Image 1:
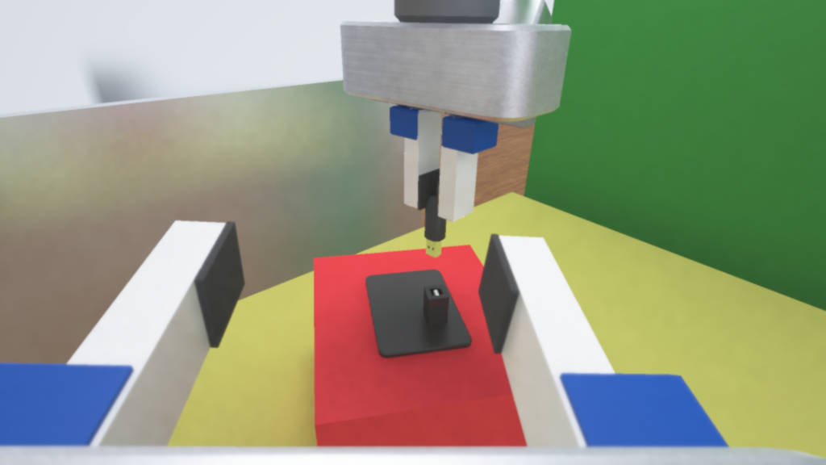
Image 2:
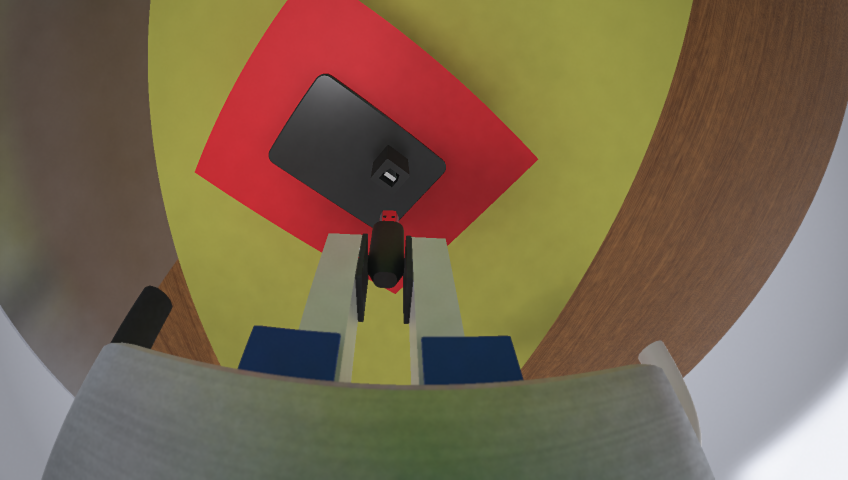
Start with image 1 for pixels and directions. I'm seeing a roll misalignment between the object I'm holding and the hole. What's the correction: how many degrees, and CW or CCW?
36° CW
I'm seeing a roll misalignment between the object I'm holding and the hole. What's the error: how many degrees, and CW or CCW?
36° CCW
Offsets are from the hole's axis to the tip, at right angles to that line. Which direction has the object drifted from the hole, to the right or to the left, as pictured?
It has drifted to the left.
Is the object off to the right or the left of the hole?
It's off to the left.
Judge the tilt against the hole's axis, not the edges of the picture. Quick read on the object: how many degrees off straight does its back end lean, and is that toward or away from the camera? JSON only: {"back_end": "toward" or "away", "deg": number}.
{"back_end": "away", "deg": 2}
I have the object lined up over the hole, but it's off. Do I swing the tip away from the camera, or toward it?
Away from the camera.
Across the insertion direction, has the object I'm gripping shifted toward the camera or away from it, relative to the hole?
It has shifted toward the camera.
